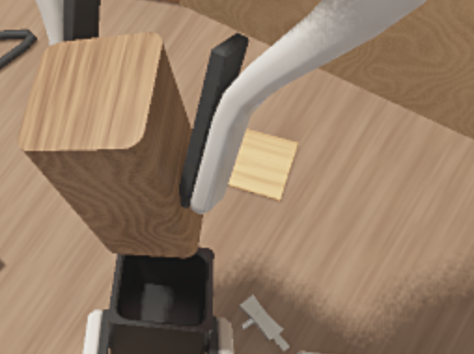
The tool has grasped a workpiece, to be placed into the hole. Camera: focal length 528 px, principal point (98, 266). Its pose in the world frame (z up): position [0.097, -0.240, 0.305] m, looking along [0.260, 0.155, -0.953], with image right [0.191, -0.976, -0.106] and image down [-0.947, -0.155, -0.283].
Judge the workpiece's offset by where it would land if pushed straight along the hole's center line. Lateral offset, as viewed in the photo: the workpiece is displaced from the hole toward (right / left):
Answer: Left
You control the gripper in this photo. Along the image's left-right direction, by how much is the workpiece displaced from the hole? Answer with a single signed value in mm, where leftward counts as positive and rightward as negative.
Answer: +2.6 mm
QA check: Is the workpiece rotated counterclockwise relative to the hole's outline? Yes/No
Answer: No
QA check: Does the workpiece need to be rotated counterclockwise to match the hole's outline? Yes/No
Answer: Yes
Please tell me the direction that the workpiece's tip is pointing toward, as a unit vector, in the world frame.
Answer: [-0.05, -0.26, -0.96]
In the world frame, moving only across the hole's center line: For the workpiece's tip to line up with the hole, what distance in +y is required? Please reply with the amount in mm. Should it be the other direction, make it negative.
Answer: -2.6
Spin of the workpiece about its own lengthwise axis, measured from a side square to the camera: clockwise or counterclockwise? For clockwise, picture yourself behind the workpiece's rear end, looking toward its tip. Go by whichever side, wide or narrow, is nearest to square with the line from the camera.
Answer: Clockwise
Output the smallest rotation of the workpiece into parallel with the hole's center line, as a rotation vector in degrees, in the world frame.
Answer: [14, 15, -5]
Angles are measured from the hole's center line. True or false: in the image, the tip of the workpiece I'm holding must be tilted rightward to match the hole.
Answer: False
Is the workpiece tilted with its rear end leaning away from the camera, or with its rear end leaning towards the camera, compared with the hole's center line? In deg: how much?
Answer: Towards, 14°
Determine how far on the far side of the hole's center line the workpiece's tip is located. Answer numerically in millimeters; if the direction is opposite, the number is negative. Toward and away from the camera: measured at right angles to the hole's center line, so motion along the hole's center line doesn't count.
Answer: 0.7
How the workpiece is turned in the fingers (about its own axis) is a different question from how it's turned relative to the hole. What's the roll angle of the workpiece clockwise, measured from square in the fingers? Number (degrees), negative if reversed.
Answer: -27
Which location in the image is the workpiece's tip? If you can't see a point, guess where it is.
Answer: (156, 211)
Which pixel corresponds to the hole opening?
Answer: (162, 283)
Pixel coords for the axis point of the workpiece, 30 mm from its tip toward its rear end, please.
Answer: (107, 126)
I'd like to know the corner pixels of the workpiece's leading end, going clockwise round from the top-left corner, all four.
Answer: (121, 170), (210, 170), (196, 258), (103, 252)
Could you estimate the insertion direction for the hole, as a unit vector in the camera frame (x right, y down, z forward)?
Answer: [0.05, 0.57, 0.82]
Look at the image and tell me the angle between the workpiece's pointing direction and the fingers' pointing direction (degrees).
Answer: 29°
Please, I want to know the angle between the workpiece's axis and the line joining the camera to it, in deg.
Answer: 31°
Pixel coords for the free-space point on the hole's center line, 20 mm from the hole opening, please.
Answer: (167, 233)
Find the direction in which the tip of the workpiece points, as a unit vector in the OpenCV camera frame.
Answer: [0.35, 0.36, 0.86]
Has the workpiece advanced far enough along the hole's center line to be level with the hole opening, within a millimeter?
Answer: No
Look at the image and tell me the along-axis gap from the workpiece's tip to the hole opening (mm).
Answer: 26.0 mm
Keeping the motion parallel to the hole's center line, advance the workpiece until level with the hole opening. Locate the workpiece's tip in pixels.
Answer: (152, 280)
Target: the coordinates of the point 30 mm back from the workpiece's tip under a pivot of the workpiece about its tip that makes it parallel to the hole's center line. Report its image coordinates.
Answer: (164, 89)
